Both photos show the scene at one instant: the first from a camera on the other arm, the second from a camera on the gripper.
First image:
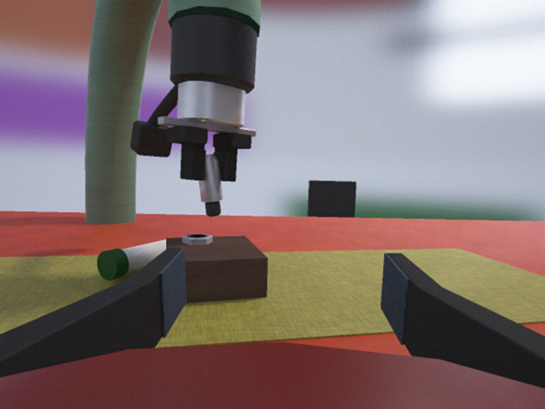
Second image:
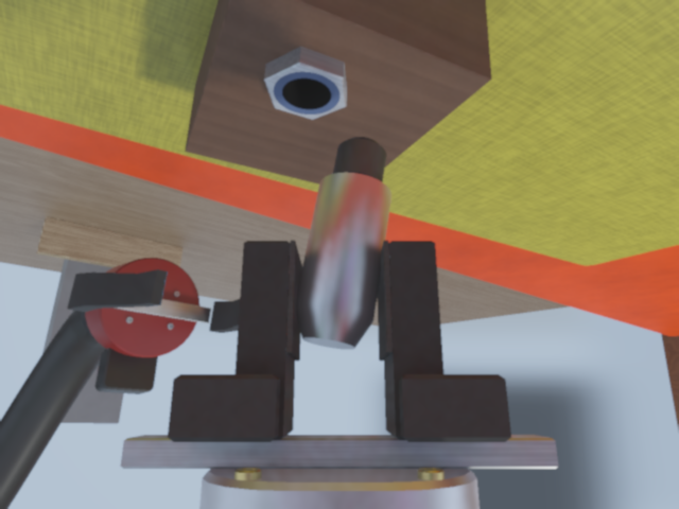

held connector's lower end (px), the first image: (213, 215)
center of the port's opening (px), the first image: (197, 236)
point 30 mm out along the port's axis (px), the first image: (198, 202)
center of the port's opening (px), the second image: (306, 94)
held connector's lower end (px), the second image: (363, 146)
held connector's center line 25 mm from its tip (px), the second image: (348, 229)
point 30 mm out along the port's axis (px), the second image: (300, 188)
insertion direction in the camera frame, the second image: [0.04, -0.95, 0.31]
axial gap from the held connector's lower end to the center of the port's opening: 17 mm
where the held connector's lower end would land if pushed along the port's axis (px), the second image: (364, 94)
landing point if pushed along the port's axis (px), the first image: (213, 234)
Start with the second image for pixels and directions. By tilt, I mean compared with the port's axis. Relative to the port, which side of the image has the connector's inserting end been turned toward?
Right
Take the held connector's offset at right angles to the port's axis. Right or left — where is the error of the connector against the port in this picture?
Right
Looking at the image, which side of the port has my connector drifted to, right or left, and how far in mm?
Right, 17 mm
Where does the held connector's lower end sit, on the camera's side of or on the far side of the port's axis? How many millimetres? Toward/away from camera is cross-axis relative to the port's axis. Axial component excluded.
1 mm to the camera's side
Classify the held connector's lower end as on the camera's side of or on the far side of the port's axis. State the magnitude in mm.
1 mm to the camera's side
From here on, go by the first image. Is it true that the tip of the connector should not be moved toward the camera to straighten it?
No
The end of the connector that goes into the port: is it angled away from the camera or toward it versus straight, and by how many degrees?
Away from the camera, 3°
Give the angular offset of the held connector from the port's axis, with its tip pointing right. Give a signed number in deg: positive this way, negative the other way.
7
